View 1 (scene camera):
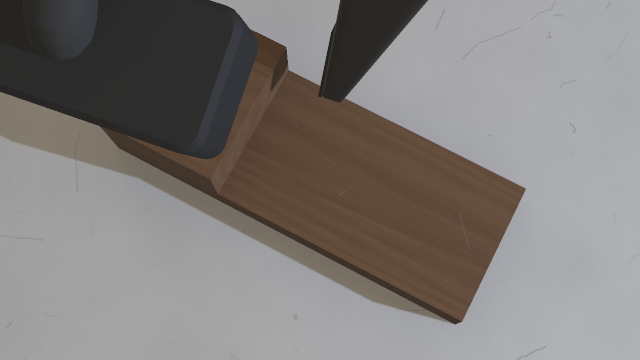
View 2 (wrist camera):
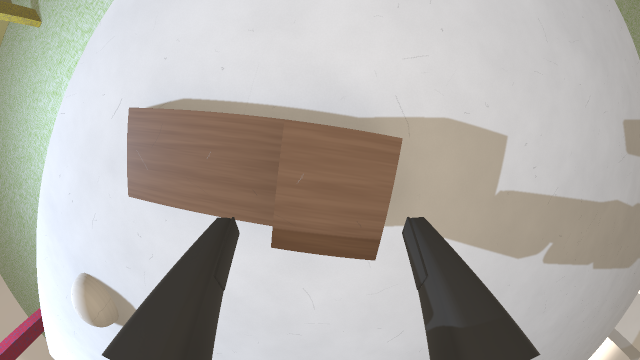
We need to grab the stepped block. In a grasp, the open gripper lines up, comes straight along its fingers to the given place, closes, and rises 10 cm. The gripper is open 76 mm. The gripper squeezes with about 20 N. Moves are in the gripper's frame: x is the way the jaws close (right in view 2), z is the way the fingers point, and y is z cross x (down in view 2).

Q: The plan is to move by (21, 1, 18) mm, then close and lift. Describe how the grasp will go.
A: A finger hits the stepped block on the way in.

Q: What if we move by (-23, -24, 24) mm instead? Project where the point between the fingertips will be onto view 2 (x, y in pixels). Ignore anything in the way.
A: (270, 151)

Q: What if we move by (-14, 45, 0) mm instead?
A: (296, 277)

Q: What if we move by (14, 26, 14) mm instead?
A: (345, 239)
